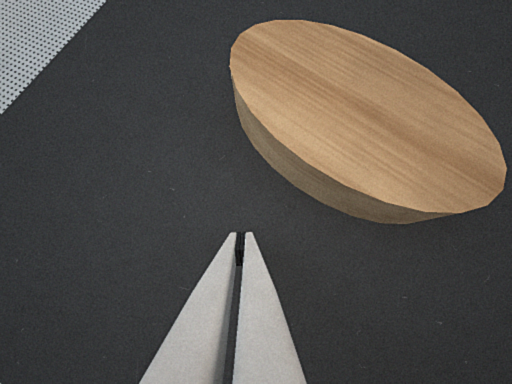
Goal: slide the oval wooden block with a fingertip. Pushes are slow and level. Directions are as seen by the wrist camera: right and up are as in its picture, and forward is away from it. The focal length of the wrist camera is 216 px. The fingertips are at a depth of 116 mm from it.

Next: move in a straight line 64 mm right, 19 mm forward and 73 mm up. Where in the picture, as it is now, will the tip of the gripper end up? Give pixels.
[346, 116]

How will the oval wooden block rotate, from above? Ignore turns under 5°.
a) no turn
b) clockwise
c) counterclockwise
a
